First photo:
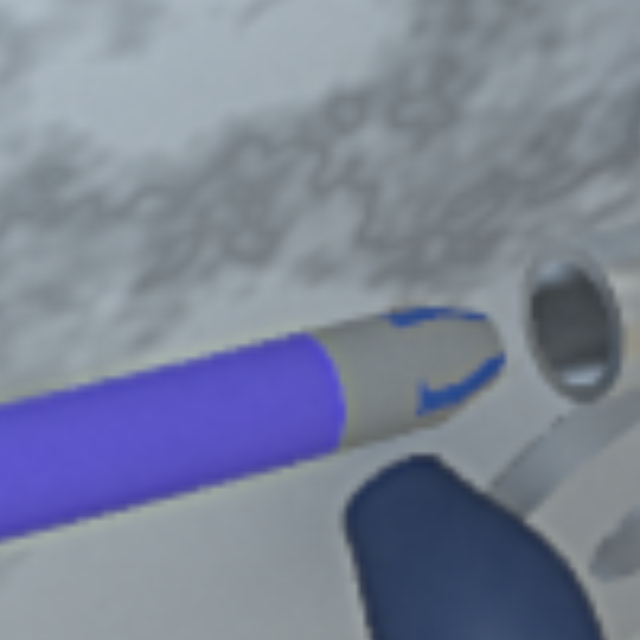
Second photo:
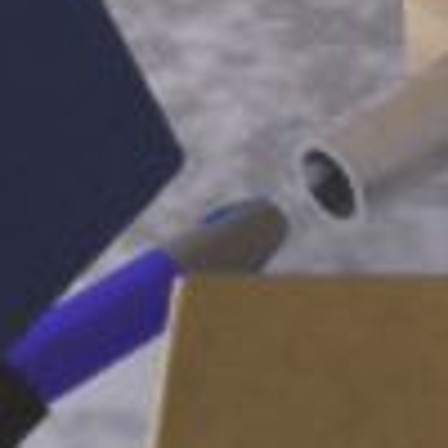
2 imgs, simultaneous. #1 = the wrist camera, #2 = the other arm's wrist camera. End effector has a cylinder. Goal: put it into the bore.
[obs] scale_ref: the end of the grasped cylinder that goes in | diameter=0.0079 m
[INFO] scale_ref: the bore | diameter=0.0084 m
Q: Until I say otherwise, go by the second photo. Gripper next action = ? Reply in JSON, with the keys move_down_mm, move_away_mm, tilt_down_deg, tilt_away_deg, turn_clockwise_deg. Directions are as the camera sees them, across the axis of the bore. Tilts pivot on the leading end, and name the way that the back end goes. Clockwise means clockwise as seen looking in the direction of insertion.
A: {"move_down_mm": 0.1, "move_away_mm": 0.0, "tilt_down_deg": 0, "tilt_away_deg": 0, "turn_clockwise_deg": 0}
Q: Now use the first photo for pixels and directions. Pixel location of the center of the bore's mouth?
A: [570, 323]
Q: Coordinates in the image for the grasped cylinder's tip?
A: [481, 349]
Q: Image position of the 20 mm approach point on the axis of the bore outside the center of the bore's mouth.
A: [326, 390]
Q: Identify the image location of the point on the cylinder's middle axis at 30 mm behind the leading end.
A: [78, 454]
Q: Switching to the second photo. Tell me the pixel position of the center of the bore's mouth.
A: [329, 185]
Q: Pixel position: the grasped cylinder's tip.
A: [273, 219]
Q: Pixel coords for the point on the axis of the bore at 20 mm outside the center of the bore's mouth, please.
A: [181, 276]
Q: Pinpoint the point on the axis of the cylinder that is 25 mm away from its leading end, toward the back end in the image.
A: [80, 338]
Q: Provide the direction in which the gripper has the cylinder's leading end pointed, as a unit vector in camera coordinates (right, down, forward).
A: [0.71, -0.50, 0.49]
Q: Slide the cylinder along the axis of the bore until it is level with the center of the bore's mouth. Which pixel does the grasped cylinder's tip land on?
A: [329, 184]
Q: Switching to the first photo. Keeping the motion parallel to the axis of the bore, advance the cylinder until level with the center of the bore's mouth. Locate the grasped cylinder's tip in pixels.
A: [571, 324]
